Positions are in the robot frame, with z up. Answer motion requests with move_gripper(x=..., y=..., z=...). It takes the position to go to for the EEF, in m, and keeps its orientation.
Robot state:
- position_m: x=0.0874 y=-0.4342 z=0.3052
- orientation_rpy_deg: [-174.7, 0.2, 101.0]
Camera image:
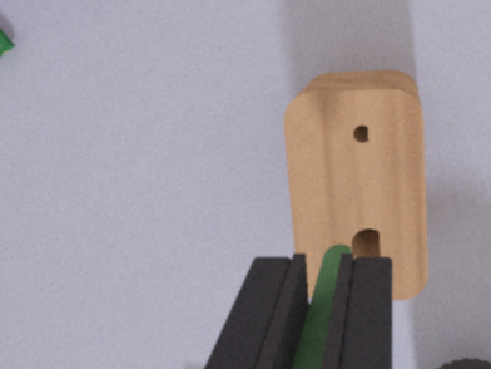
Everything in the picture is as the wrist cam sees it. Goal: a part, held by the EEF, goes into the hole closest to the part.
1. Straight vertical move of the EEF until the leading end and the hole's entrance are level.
move_gripper(x=0.0874, y=-0.4342, z=0.2926)

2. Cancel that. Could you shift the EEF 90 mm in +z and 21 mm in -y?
move_gripper(x=0.0874, y=-0.4552, z=0.3952)
